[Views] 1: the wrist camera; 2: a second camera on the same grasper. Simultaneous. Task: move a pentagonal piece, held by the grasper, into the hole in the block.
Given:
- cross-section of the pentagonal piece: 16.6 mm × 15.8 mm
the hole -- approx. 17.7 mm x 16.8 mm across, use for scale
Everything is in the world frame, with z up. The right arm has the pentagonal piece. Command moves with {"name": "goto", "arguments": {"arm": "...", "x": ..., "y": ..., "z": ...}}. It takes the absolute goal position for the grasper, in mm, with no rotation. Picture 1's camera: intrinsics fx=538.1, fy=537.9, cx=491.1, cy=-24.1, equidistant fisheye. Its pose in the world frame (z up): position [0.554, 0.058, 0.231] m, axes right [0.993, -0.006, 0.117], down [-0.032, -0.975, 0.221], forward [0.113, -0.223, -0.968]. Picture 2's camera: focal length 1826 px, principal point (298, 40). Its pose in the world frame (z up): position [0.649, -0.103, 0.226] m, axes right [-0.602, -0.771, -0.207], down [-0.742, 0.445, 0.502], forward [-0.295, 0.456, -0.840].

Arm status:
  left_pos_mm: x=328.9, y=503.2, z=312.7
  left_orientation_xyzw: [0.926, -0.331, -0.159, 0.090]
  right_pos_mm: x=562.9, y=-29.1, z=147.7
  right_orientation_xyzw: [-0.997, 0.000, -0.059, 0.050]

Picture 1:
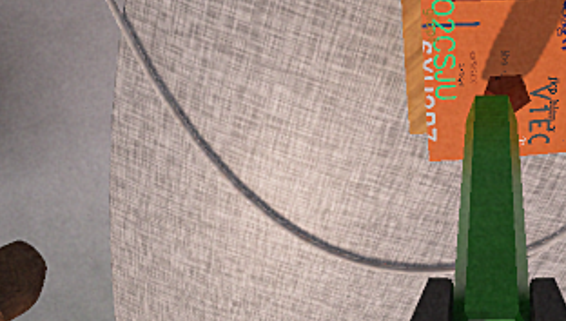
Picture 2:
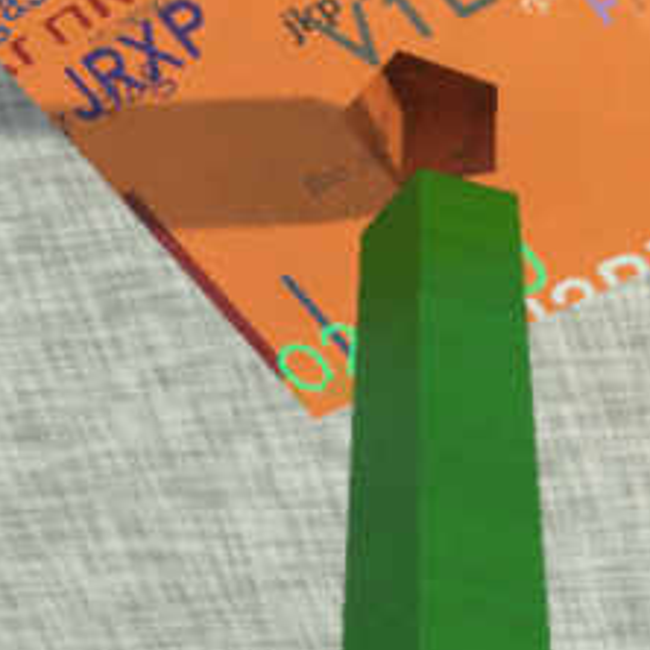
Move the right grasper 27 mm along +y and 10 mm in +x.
{"name": "goto", "arguments": {"arm": "right", "x": 572.9, "y": -2.1, "z": 147.7}}
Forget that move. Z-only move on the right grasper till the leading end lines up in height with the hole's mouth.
{"name": "goto", "arguments": {"arm": "right", "x": 562.9, "y": -29.1, "z": 136.5}}
